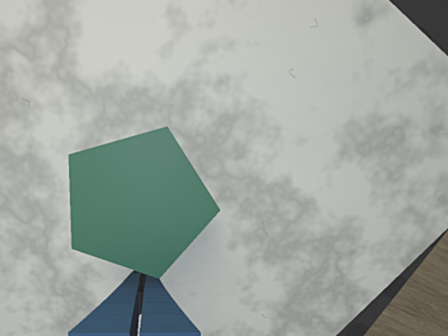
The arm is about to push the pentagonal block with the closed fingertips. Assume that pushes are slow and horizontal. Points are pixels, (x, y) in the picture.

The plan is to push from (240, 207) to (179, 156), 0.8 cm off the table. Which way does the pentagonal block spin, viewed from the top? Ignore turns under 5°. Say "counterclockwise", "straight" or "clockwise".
counterclockwise
